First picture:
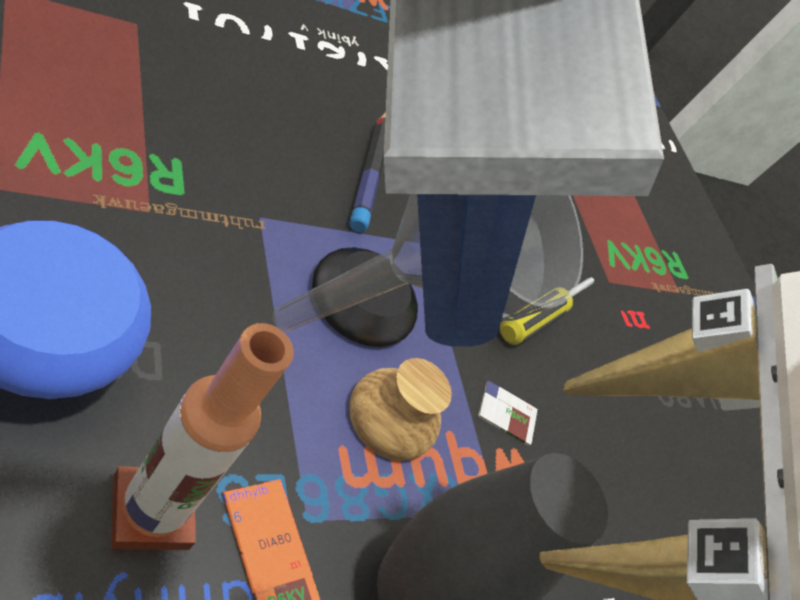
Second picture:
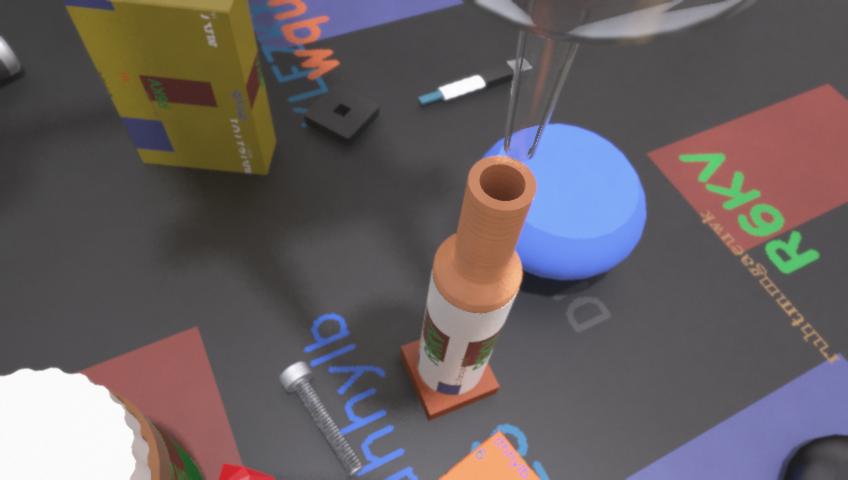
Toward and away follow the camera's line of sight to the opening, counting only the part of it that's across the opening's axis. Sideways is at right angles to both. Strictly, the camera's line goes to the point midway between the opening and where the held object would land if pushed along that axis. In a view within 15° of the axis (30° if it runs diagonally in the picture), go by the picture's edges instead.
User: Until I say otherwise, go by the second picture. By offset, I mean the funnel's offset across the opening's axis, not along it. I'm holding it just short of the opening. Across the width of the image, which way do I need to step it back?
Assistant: To the left.
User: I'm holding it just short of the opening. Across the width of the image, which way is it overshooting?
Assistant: To the right.
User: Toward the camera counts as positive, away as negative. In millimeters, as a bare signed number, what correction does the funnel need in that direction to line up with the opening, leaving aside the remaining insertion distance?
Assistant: 1.1
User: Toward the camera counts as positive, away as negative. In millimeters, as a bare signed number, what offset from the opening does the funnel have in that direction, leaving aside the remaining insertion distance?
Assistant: -1.1
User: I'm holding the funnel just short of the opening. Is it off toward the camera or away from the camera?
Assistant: It's off away from the camera.
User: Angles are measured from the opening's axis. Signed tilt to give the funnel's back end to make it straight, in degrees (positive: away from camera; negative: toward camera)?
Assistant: +20°
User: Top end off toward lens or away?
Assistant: toward
